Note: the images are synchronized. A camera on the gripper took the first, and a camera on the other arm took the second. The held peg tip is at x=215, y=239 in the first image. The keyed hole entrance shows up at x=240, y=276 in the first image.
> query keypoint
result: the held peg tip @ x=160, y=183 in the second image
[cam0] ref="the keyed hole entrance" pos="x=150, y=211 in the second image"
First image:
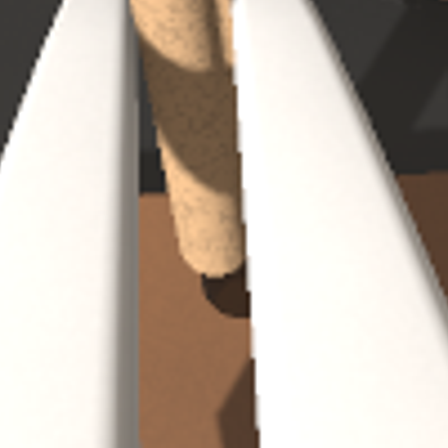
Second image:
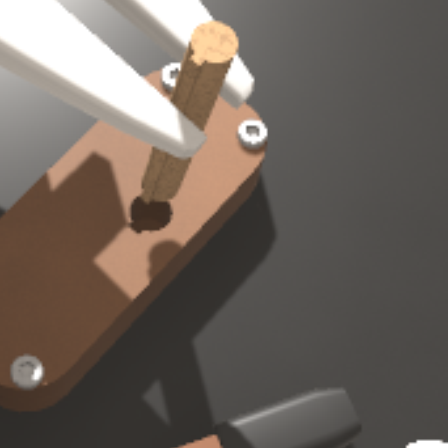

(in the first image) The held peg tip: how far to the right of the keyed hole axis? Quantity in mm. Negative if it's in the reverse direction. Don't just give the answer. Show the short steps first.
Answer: Bottom at x=215, y=239, keyed hole at x=240, y=276
Gap along the axis ≈ 9.9 mm
Pushed straight in, it lands at x=223, y=276
Its miss has a component of 16.5 px to the left
Scale that way ≈ 8.93 px/mm
Offset = 16.5 / 8.93 = 1.8 mm
=> -1.8

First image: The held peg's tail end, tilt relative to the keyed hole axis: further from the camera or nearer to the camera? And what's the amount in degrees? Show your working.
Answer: If it were straight, the held peg would be seen about 23° from end-on
It's seen about 29° from end-on
Its tail end leans 29 - 23 = 6° further from the camera, so its bottom points nearer to the camera
=> further, 6 degrees

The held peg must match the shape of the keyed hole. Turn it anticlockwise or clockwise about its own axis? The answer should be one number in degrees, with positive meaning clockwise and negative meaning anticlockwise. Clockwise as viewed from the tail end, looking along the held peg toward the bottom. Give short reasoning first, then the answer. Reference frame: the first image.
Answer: Across its bottom, its midline runs from x=173, y=243 to x=257, y=236
Matched to the keyed hole, that would run from x=173, y=243 to x=257, y=236
So it's rolled about 0°
=> 0
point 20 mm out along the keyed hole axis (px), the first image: x=225, y=199
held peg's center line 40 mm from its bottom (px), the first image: x=175, y=10
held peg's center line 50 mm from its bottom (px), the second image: x=205, y=65
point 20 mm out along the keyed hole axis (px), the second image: x=157, y=165
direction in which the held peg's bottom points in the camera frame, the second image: [-0.11, 0.44, 0.89]
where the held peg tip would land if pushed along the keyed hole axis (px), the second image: x=157, y=206

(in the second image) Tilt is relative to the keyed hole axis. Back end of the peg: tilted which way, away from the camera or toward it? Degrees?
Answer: Toward the camera, 4°

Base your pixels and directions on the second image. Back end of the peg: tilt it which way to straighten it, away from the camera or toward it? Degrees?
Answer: Away from the camera, 4°
